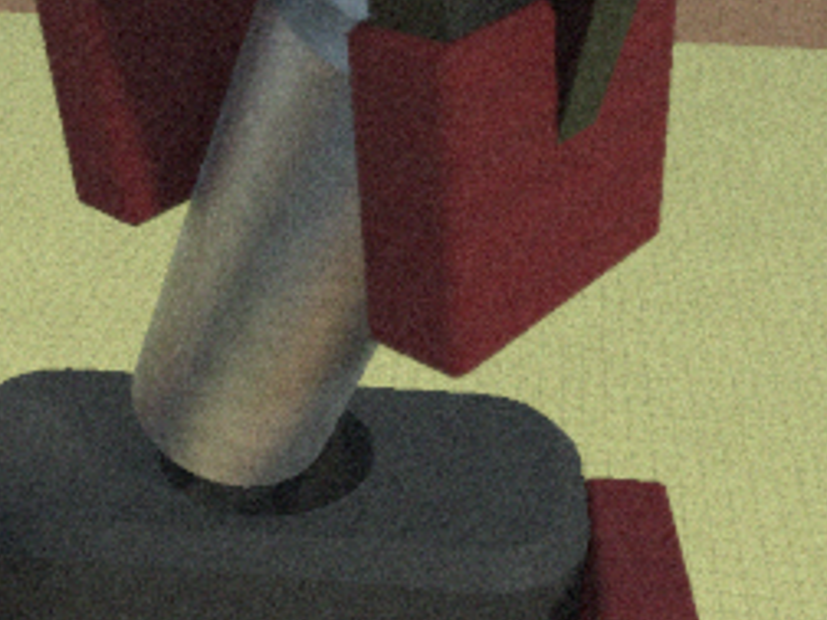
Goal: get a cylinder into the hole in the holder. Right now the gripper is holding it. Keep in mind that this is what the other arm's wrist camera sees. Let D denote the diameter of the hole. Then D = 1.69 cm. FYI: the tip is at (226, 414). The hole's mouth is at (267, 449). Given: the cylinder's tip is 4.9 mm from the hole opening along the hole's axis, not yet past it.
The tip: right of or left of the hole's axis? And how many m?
0.0030 m left

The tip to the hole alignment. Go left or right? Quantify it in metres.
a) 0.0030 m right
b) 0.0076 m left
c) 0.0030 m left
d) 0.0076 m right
a

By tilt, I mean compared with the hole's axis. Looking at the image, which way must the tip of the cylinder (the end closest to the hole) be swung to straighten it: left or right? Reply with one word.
right

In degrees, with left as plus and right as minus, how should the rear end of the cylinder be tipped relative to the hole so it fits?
+17.0°

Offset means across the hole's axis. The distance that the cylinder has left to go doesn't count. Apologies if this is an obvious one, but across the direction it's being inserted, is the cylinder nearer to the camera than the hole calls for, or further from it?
nearer

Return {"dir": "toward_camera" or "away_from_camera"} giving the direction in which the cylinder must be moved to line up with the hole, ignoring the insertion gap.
{"dir": "away_from_camera"}

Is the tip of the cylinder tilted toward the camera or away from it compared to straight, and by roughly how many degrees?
Away from the camera, 19.4°

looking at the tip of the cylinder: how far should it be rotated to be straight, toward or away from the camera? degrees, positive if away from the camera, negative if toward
-19.4°

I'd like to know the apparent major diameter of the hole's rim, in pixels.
216

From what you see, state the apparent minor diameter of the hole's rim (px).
124

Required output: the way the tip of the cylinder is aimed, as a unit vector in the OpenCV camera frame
[-0.31, 0.66, 0.69]

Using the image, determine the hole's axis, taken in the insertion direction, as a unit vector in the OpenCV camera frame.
[0.01, 0.88, 0.47]

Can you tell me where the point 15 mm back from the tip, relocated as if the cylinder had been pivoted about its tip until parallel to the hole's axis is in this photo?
(217, 229)

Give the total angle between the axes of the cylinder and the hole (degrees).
25.6
